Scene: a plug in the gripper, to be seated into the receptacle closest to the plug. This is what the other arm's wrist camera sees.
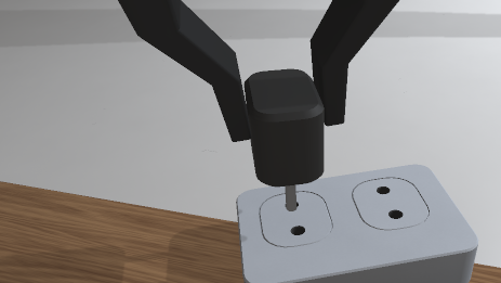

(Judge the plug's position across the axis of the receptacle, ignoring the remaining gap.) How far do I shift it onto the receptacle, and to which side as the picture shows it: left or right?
2 mm to the right
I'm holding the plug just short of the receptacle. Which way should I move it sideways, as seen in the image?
Right.
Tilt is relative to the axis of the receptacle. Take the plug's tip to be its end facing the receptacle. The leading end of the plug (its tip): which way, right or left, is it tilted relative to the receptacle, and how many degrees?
Left, 3°
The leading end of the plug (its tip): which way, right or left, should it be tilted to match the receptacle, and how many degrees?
Right, 3°
